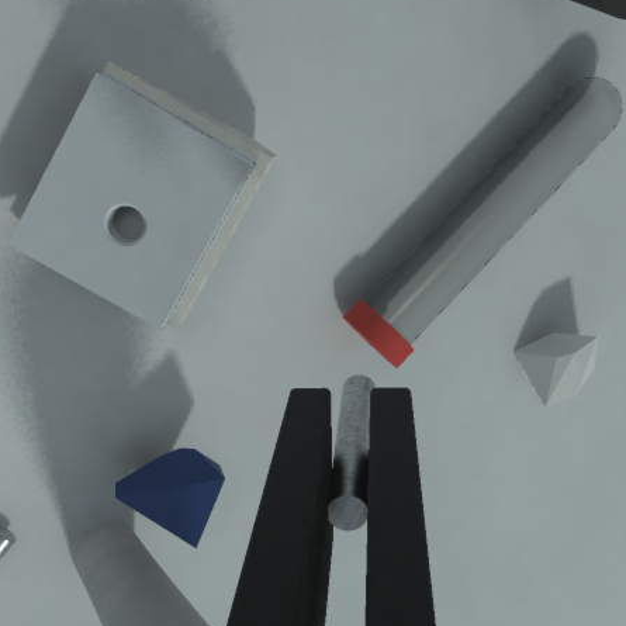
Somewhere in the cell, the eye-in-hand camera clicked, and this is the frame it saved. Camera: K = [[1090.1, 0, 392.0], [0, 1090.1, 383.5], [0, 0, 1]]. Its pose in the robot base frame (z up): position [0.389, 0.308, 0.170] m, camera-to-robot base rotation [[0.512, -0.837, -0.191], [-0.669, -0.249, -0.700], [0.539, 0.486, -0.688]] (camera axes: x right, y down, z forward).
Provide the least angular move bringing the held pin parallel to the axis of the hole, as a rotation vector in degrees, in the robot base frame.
[-4, 9, -7]
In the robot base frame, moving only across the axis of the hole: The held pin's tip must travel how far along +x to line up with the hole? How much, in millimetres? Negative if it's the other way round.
2
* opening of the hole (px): (125, 224)
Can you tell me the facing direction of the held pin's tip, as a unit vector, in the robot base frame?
[0.20, -0.53, -0.82]
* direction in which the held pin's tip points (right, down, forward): [0.01, -0.43, 0.90]
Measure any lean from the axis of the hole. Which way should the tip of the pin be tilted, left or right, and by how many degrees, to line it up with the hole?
Left, 2.4 degrees
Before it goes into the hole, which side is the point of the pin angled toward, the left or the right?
It's angled toward the right.
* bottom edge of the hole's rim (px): (126, 243)
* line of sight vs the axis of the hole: 13.1°
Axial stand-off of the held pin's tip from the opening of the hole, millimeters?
Unclear from nearly end-on: about 6 to 24 mm. A look from the side would help.
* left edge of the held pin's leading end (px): (342, 389)
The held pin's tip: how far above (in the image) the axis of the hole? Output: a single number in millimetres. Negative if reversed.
-24
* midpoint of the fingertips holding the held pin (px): (351, 464)
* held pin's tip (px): (359, 390)
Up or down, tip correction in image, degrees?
Down 11.7°
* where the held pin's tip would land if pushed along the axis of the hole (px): (359, 376)
